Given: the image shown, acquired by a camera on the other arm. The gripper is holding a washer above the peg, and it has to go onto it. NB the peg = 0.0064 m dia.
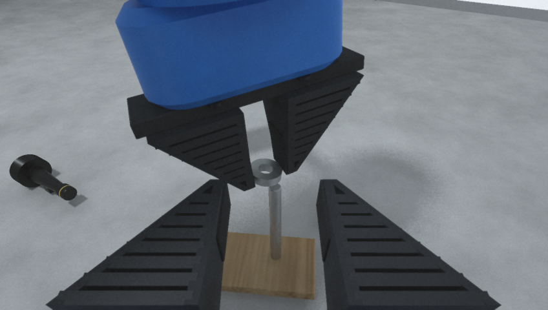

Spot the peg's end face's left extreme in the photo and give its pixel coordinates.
[269, 186]
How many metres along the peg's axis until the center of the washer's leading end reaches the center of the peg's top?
0.0068 m
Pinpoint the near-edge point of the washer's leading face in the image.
[265, 187]
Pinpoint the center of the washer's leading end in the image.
[264, 175]
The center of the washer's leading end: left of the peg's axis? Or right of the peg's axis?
Left
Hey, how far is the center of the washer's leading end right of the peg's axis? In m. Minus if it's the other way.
-0.0047
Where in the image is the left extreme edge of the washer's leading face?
[248, 174]
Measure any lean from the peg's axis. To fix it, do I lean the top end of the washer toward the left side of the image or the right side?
Left side
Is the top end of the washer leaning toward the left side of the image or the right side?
Right side
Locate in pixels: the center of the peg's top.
[274, 186]
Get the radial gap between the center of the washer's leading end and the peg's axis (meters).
0.0047 m
